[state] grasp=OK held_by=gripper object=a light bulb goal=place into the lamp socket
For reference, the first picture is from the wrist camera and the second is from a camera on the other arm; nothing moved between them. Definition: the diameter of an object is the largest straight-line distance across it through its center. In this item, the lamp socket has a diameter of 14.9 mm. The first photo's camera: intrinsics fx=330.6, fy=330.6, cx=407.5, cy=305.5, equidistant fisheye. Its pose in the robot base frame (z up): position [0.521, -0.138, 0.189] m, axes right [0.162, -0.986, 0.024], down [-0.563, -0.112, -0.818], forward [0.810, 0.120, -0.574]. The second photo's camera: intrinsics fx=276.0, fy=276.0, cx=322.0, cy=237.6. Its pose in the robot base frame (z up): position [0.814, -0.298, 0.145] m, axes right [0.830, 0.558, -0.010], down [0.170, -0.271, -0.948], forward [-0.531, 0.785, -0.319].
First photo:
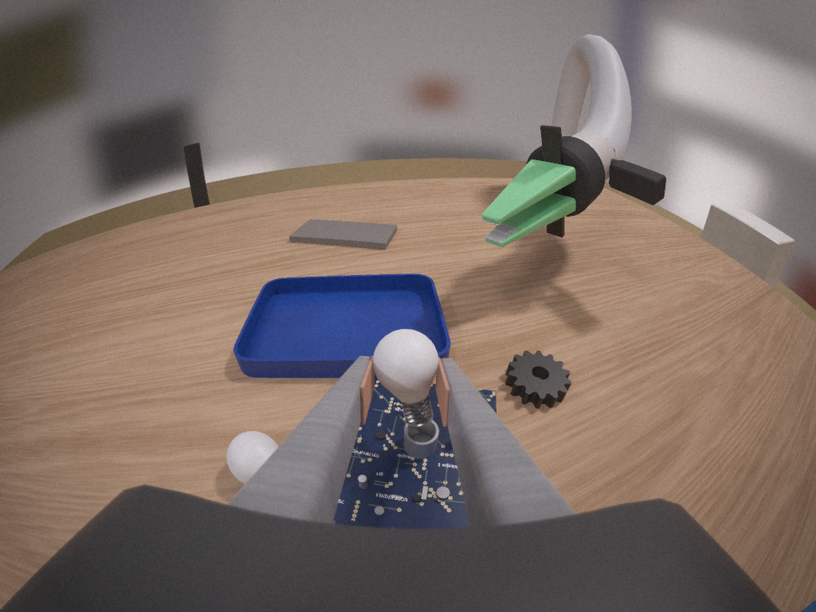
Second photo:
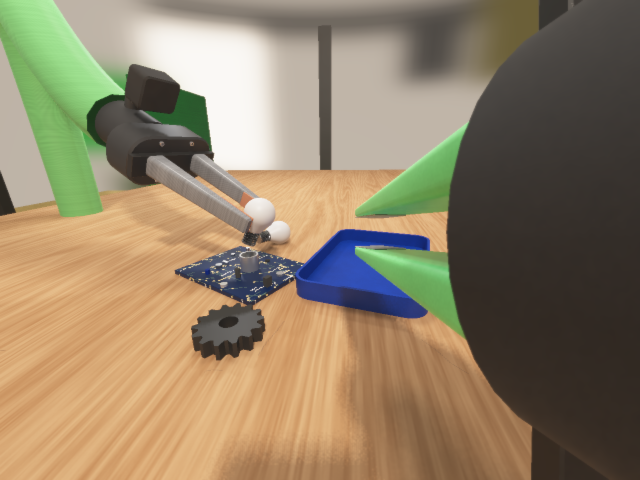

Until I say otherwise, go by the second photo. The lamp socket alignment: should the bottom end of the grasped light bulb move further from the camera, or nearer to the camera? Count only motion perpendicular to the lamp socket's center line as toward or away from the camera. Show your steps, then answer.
The second photo: leading end at (248, 243), lamp socket at (248, 254)
The first photo: leading end at (419, 419), lamp socket at (421, 430)
Let g be the gap along the axis, d the offset away from the second photo's camera, and s the offset to the right in the second photo
s ≈ 0.5 mm
In the second photo it looks 10.6 mm out along the axis: 0.93 g + 0.36 d = 10.6
In the first photo it looks 5.4 mm out along the axis: 0.55 g - 0.61 d + 0.57 s = 5.4
Solving: g = 10.9 mm, d = 1.4 mm
=> nearer
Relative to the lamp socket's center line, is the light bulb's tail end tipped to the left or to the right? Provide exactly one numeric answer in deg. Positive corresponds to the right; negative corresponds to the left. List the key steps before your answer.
Leading end at (248, 243)
30 mm back along its center line: (259, 215)
If it were straight, that would be at (245, 212)
The difference has a component of 13.9 px to the right
At about 1.11 px/mm, that's 13.9 / 1.11 = 12.5 mm
Its tail end leans asin(12.5 / 30) = 25° that way, so its leading end points to the left
=> 25
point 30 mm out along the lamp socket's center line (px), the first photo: (425, 393)
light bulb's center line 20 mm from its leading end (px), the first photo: (411, 383)
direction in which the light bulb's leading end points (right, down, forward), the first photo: [0.21, 0.95, 0.24]
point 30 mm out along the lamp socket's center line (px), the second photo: (245, 224)
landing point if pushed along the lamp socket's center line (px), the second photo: (249, 253)
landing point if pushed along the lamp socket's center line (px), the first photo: (418, 431)
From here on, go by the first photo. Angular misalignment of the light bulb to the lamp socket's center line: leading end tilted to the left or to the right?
right
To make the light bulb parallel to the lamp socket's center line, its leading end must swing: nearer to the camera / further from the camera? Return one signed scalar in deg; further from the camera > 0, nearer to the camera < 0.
20
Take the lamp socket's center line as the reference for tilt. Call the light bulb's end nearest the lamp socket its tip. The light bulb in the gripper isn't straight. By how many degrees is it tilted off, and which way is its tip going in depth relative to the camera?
20°, tip toward the camera
